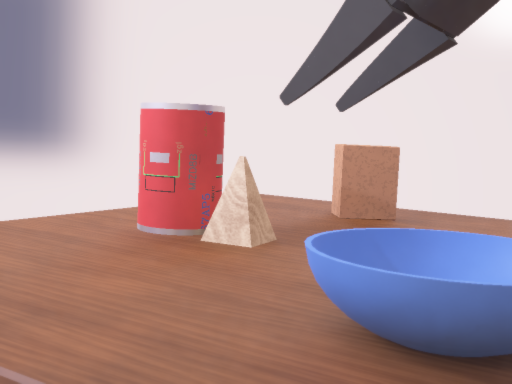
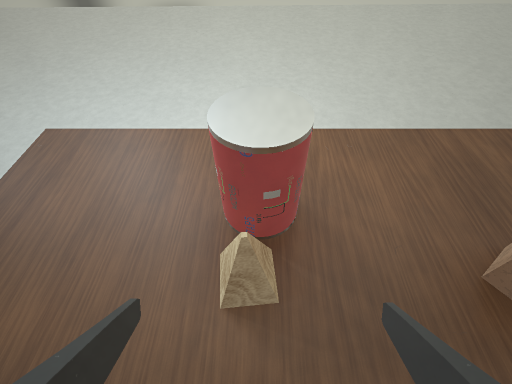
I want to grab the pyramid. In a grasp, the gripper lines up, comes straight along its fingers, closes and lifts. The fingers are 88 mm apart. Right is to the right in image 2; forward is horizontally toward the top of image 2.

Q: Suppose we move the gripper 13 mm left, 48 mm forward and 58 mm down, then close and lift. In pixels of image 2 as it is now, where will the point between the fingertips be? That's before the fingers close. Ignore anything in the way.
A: (239, 257)

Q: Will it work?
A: No.

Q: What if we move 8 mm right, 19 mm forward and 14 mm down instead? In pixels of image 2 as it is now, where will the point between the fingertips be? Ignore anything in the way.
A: (277, 273)

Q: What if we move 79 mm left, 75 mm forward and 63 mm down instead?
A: (152, 227)

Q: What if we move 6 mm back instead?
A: (260, 328)

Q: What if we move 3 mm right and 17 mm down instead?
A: (268, 321)

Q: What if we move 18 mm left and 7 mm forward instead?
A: (212, 290)

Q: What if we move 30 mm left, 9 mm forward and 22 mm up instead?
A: (167, 259)

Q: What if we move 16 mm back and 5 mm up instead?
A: (260, 358)

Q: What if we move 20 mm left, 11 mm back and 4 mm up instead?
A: (199, 341)
